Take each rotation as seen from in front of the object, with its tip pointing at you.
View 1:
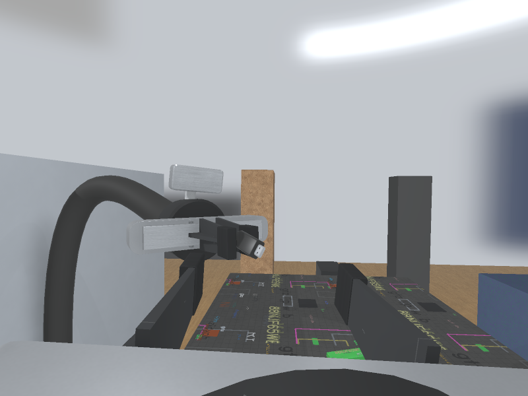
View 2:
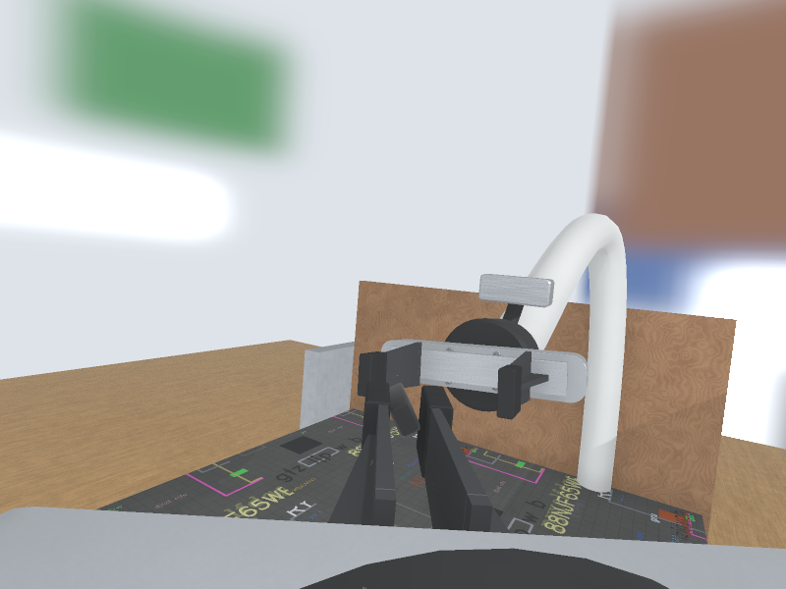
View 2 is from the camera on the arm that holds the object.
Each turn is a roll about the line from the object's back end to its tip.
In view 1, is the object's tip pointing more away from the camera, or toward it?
Toward

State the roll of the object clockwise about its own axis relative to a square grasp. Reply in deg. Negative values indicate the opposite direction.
29
